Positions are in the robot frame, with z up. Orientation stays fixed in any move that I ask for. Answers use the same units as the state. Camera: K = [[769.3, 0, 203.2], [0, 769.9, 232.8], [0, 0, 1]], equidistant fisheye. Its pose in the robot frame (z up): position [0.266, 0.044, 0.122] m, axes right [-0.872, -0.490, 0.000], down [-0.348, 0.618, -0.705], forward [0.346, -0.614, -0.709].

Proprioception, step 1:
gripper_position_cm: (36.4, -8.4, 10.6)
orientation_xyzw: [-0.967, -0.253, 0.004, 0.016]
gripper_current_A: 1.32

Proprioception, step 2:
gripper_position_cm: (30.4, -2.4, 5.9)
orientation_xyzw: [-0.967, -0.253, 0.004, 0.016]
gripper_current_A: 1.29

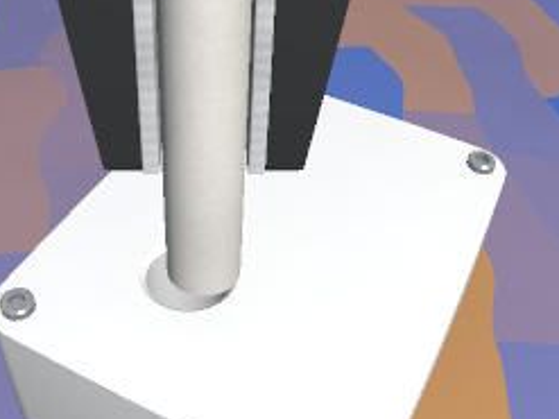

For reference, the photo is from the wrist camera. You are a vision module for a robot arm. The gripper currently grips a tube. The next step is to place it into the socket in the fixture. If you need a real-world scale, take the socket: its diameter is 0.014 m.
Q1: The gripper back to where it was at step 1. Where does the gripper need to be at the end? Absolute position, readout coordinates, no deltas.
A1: (36.4, -8.4, 10.6)

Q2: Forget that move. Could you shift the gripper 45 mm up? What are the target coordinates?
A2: (30.4, -2.4, 10.4)

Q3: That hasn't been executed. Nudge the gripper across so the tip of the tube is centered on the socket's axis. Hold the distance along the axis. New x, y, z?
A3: (30.9, -2.8, 5.9)
